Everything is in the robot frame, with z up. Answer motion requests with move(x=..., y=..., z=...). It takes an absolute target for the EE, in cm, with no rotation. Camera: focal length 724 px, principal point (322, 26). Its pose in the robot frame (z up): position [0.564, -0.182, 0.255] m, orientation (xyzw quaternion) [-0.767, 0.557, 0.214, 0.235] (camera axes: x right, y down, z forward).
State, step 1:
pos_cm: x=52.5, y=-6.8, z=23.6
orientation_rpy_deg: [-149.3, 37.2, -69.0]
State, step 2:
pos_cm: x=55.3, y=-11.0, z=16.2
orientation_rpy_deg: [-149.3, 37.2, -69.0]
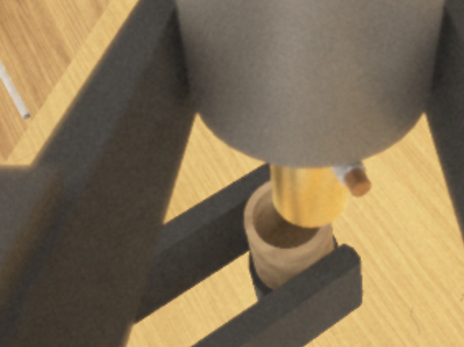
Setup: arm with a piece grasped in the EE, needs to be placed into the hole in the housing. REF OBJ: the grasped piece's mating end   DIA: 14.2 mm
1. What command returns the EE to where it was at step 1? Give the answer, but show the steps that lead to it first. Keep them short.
Now at x=55.3, y=-11.0, z=16.2
Move by x=-2.8, y=4.2, z=7.4
x: 55.3 - 2.8 = 52.5
y: -11.0 + 4.2 = -6.8
z: 16.2 + 7.4 = 23.6
Final answer: move(x=52.5, y=-6.8, z=23.6)
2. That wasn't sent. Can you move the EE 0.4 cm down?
move(x=55.3, y=-11.0, z=15.8)
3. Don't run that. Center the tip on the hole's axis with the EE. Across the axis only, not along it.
move(x=55.6, y=-10.1, z=16.2)
